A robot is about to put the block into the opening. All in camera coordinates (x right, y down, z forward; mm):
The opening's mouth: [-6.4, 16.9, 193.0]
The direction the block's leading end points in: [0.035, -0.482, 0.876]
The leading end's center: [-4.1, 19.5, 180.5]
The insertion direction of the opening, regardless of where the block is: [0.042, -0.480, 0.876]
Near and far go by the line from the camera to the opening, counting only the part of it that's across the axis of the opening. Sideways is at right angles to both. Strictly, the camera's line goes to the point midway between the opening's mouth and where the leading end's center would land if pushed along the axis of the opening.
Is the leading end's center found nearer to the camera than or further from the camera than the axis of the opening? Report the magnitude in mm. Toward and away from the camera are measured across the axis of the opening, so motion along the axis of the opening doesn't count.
nearer, 4.0 mm
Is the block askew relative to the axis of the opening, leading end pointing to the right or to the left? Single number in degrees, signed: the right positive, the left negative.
-0.5
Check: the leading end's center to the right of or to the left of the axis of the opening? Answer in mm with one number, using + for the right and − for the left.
2.4
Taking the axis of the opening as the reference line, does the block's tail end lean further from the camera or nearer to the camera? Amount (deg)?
further, 0.1 deg
